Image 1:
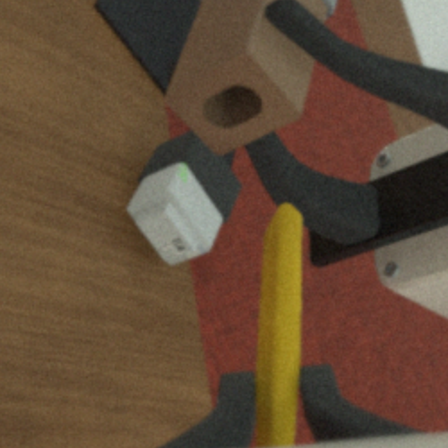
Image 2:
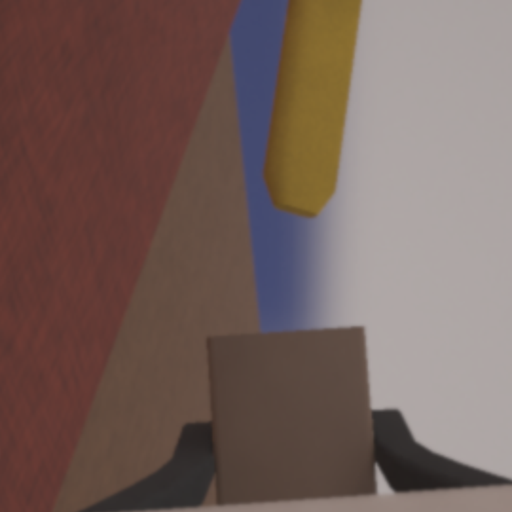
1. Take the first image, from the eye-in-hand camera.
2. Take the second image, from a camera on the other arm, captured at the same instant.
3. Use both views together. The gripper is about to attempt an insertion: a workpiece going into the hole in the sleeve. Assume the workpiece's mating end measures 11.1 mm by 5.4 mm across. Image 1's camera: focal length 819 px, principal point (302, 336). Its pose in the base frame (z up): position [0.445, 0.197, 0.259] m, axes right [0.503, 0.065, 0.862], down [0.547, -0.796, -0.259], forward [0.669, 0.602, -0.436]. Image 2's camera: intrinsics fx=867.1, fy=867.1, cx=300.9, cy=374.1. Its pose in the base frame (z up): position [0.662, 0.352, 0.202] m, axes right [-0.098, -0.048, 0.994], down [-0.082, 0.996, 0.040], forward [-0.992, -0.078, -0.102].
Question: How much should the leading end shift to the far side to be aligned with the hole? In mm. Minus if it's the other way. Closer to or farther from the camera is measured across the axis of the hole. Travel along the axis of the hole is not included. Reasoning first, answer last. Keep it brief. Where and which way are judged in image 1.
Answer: Image 1: leading end at (283, 215), hole at (231, 107)
Image 2: leading end at (295, 211), hole at (286, 339)
Let g be the gap along the axis, d the offset away from image 1's camera, and s the offset to the right in image 1
s ≈ 16.2 mm
In image 1 it looks 17.0 mm out along the axis: 0.68 g + 0.73 d - 0.05 s = 17.0
In image 2 it looks 17.7 mm out along the axis: 0.99 g + 0.08 d + 0.1 s = 17.7
Solving: g = 15.4 mm, d = 10.0 mm
So: -10.0
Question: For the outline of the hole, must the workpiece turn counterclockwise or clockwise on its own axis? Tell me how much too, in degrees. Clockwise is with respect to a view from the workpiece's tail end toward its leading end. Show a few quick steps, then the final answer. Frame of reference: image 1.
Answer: Across its leading end, its midline runs from (275, 212) to (290, 217)
Matched to the hole, that would run from (278, 210) to (287, 220)
So it's rolled about 28° counterclockwise
So: Clockwise, 28°
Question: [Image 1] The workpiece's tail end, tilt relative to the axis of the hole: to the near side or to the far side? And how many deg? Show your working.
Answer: If it were straight, the workpiece would be seen about 49° from end-on
It's seen about 40° from end-on
Its tail end leans 49 - 40 = 9° to the near side, so its leading end points to the far side
So: Near side, 9°
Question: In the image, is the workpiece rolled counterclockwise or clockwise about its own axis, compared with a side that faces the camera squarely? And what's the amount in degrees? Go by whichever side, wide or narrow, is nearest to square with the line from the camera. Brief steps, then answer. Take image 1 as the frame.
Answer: Across its leading end, its midline runs from (275, 212) to (290, 217)
Square to the camera, that would run from (275, 214) to (290, 215)
So it's rolled about 23° clockwise
So: Clockwise, 23°
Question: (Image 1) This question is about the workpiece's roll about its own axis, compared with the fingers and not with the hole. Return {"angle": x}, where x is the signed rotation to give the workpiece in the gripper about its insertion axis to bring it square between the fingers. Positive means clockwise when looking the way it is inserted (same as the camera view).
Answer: {"angle": -27}
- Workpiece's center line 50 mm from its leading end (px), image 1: (276, 409)
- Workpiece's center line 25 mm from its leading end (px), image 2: (319, 41)
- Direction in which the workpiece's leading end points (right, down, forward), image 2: [-0.14, 0.99, -0.10]
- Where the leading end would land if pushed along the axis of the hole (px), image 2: (303, 320)
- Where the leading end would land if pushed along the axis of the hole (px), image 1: (295, 163)
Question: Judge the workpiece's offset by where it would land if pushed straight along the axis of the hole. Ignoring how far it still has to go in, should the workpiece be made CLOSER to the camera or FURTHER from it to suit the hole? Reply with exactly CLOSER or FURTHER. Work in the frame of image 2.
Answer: FURTHER
